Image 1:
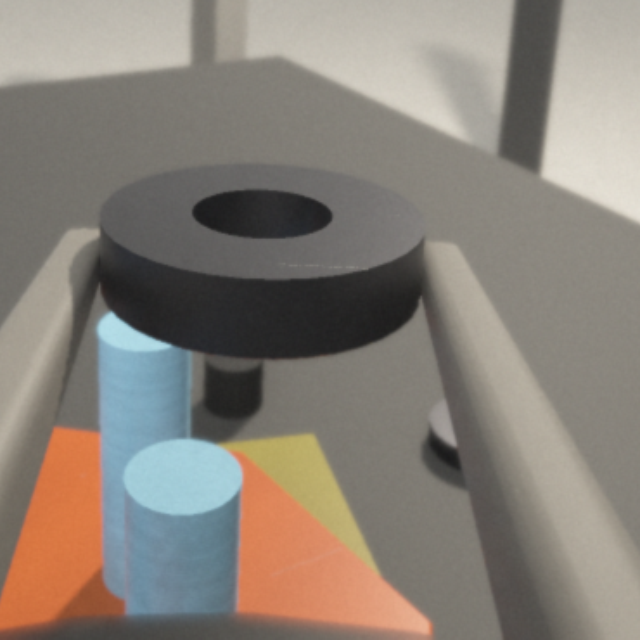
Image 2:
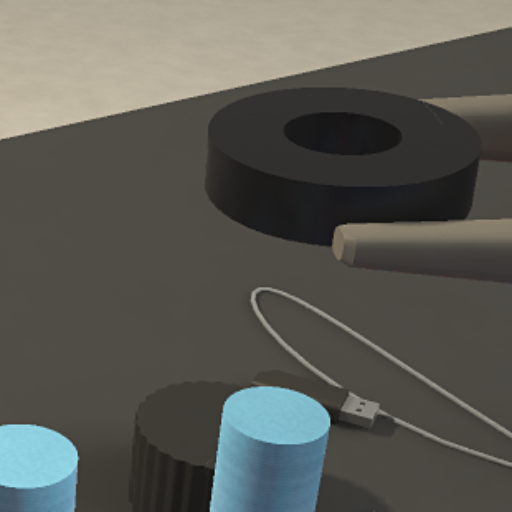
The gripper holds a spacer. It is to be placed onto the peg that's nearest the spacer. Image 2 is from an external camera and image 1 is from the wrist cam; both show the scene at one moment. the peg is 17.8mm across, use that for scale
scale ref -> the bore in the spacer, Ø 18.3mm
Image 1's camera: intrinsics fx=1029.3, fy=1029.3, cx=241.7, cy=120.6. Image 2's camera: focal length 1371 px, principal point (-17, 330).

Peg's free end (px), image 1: (183, 475)
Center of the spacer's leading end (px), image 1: (259, 284)
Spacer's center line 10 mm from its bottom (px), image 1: (262, 213)
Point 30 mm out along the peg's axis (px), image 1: (185, 296)
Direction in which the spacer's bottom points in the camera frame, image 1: [-0.03, 0.96, 0.26]
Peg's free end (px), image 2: (276, 414)
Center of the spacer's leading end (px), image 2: (335, 191)
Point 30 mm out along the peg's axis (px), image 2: (301, 254)
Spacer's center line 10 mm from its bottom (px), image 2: (342, 133)
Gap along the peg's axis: 36 mm
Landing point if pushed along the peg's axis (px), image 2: (304, 381)
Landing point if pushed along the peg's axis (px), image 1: (251, 511)
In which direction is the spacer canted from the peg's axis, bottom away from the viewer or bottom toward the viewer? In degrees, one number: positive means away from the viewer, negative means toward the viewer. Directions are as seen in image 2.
1
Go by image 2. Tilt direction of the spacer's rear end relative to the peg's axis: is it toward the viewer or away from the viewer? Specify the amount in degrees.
1° toward
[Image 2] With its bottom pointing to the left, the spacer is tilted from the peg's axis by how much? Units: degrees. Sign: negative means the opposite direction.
-3
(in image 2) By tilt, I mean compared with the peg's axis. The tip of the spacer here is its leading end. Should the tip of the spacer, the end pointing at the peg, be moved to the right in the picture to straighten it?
No
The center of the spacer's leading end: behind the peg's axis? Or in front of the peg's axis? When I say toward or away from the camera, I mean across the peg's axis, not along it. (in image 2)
Behind
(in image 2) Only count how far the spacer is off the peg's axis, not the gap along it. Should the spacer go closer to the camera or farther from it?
Closer
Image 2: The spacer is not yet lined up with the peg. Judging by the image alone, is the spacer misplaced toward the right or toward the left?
Toward the right
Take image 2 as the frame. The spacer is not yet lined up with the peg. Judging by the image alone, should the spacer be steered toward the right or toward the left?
Toward the left
